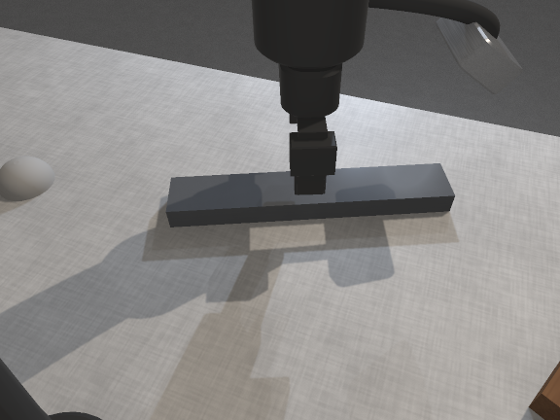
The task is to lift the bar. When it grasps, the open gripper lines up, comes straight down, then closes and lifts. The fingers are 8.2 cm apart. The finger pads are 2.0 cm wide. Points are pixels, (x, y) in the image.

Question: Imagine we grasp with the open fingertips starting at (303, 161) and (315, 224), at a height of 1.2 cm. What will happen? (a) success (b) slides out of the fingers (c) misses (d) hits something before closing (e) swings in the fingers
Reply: a
